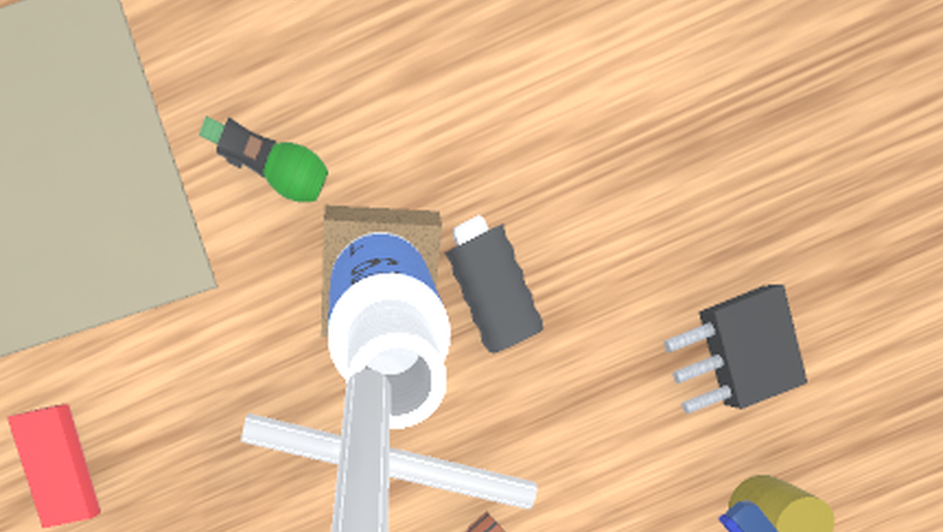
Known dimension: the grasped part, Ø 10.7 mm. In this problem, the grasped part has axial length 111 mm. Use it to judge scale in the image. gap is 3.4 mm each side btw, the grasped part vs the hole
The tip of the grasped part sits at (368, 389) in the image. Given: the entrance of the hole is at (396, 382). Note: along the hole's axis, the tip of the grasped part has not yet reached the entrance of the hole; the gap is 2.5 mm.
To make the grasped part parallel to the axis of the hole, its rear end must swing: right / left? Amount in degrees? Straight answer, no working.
right, 5°
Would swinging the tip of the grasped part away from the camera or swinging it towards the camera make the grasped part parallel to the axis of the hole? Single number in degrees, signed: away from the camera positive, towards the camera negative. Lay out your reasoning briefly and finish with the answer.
If it were straight, the grasped part would be seen about 21° from end-on
It's seen about 30° from end-on
Its rear end leans 30 - 21 = 9° away from the camera, so its tip points towards the camera
Final answer: 9
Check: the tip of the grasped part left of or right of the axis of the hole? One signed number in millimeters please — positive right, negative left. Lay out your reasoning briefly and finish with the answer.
Tip at (368, 389), hole at (396, 382)
Gap along the axis ≈ 2.5 mm
Pushed straight in, it lands at (368, 385)
Its miss has a component of 29.0 px left
Scale that way ≈ 4.12 px/mm
Offset = 29.0 / 4.12 = 7.0 mm
Final answer: -7.0
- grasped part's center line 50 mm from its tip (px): (360, 521)
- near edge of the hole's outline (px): (392, 347)
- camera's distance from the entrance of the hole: 19.4 cm
